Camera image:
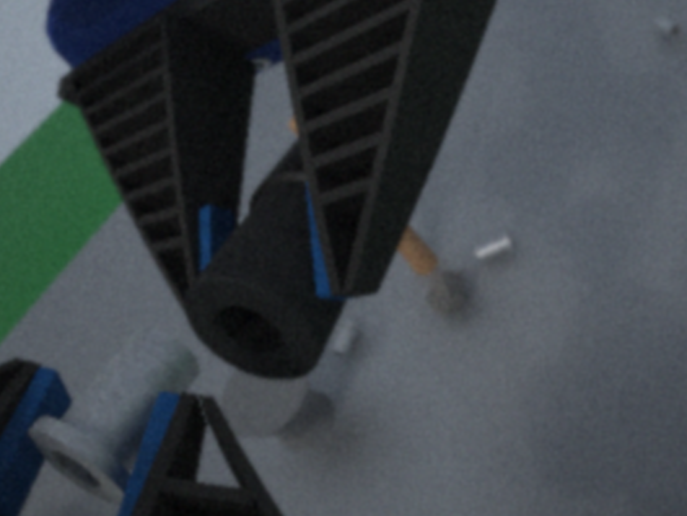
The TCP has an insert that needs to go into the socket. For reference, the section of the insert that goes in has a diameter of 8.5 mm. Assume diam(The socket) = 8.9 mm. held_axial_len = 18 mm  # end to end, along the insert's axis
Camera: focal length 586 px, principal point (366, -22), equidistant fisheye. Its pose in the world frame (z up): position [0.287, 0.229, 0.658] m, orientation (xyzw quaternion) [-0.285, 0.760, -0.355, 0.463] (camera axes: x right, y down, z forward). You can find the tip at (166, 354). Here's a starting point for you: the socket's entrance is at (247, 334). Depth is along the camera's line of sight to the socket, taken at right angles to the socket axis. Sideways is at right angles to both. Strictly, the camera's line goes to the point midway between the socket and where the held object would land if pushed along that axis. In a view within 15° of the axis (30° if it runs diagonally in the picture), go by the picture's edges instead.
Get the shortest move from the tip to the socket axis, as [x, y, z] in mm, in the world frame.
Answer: [-1.9, 0.7, -7.2]

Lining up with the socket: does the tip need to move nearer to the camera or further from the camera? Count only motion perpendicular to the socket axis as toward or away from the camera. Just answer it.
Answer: Further

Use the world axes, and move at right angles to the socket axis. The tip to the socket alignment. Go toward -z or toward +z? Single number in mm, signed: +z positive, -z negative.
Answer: -7.2

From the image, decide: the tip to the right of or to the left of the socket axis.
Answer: Left

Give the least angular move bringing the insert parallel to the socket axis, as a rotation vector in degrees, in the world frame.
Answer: [0, 0, 0]

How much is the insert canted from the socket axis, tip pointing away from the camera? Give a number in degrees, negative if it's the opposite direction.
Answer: 0.0
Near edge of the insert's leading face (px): (176, 338)
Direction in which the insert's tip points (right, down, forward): [0.27, -0.22, 0.94]
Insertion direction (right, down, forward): [0.27, -0.22, 0.94]
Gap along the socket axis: 11.6 mm
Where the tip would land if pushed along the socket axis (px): (213, 292)
